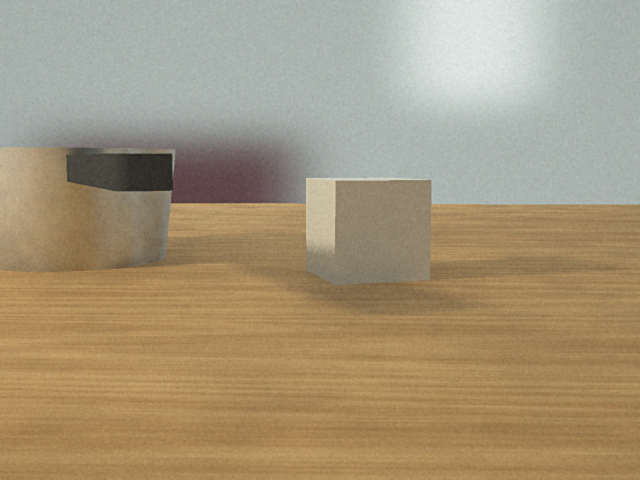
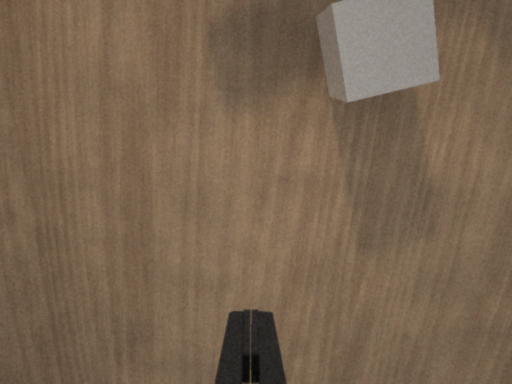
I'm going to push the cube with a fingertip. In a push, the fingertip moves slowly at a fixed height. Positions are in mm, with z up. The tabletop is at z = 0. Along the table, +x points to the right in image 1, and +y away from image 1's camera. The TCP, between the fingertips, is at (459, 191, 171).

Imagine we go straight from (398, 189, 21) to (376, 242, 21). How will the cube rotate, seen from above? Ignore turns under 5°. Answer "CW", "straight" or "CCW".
straight
